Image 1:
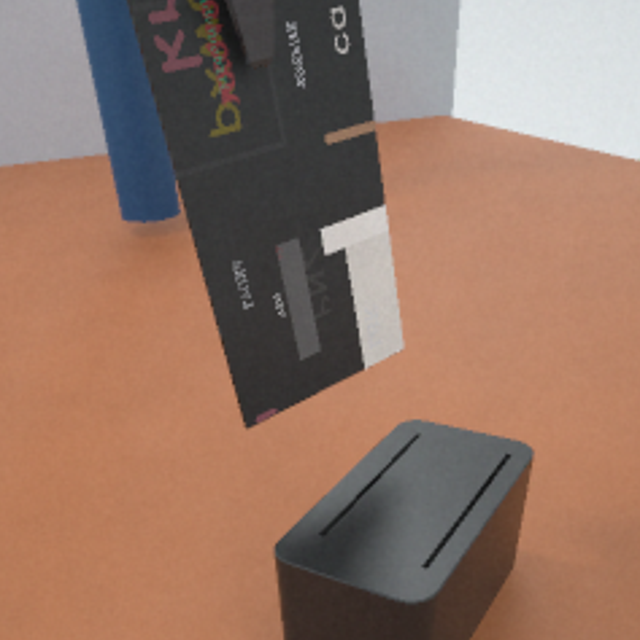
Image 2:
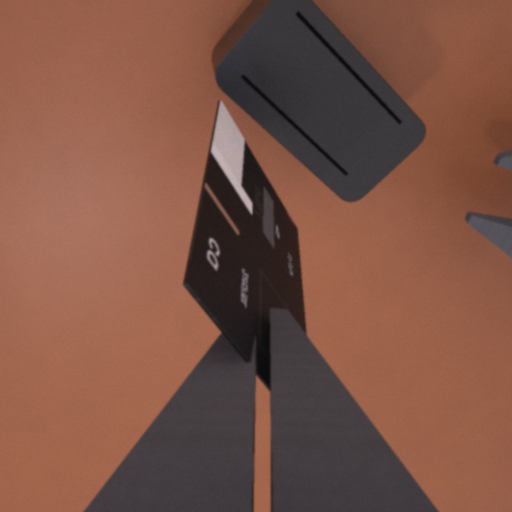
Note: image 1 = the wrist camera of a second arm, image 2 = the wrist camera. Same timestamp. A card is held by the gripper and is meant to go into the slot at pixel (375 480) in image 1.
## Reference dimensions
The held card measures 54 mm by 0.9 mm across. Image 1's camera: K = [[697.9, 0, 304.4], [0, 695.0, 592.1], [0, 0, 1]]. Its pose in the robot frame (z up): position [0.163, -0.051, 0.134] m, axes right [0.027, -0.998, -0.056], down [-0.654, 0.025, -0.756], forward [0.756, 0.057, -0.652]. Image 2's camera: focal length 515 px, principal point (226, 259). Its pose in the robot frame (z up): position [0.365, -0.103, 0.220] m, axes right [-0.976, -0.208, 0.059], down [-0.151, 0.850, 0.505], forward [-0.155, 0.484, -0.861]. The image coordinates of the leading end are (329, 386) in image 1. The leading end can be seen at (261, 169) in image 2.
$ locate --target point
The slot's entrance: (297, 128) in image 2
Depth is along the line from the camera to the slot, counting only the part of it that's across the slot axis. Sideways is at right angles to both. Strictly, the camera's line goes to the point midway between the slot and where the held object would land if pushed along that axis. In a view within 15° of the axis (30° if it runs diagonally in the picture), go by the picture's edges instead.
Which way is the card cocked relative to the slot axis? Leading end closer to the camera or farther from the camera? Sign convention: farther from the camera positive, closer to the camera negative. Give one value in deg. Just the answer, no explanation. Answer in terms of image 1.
-5
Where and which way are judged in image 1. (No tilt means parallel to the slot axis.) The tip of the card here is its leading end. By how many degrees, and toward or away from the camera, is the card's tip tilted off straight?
5 degrees, toward the camera.
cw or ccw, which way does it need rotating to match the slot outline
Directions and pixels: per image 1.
ccw
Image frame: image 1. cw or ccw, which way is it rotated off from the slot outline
cw
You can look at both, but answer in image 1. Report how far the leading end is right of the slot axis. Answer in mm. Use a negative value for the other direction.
-11
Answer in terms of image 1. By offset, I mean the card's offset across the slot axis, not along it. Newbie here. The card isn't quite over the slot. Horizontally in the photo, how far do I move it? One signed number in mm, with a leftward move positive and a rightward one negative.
-11 mm
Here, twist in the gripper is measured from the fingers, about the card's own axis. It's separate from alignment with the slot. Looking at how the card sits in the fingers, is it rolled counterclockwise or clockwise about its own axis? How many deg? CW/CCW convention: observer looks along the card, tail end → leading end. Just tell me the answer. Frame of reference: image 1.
Counterclockwise, 28 deg
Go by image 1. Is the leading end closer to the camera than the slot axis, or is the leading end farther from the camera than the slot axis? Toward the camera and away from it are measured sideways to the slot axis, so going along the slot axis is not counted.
Farther
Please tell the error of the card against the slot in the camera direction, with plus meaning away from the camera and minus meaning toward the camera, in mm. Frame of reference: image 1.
+13 mm
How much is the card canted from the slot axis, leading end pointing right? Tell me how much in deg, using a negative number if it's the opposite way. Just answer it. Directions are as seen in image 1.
9
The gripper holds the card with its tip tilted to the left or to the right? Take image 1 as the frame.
The tip is tilted to the right.
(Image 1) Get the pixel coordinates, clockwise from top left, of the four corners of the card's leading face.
(250, 426), (398, 351), (400, 351), (252, 427)
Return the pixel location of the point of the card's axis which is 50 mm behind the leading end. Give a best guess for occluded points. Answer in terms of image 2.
(259, 263)
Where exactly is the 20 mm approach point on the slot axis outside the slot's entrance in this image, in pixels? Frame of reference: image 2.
(308, 145)
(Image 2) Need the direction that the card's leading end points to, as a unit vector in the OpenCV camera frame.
[0.06, -0.62, 0.79]
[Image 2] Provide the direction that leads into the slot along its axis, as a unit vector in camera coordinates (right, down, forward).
[-0.06, -0.50, 0.86]
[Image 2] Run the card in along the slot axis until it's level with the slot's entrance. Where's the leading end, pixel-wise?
(254, 150)
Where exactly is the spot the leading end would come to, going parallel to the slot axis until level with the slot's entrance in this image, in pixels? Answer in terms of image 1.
(332, 455)
